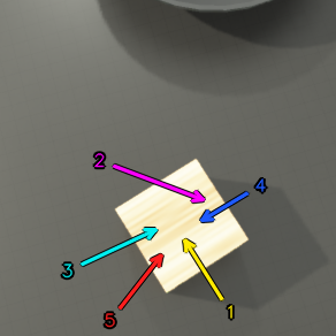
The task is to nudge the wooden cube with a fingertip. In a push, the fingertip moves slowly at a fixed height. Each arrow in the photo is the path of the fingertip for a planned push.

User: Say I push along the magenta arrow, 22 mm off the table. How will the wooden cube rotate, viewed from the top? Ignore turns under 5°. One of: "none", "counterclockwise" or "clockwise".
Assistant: clockwise
